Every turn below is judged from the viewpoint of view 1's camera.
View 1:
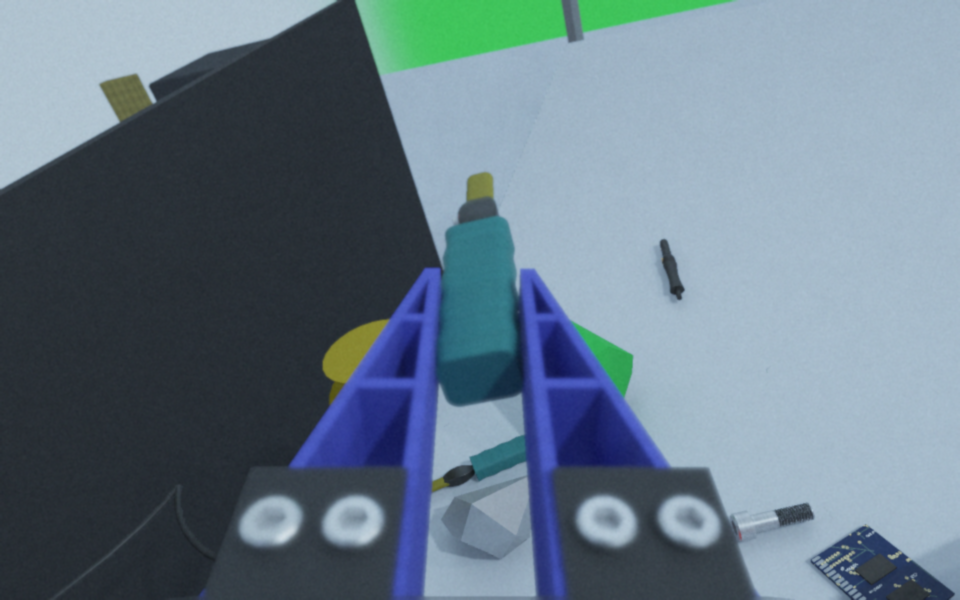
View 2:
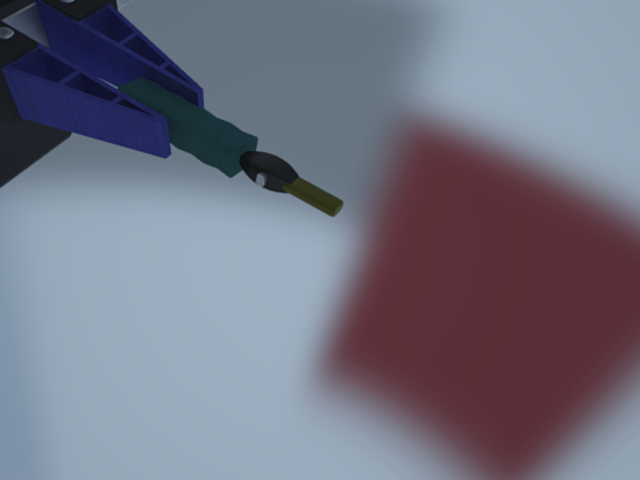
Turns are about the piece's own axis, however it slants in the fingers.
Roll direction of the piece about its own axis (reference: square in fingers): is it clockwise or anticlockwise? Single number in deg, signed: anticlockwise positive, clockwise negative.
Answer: +14
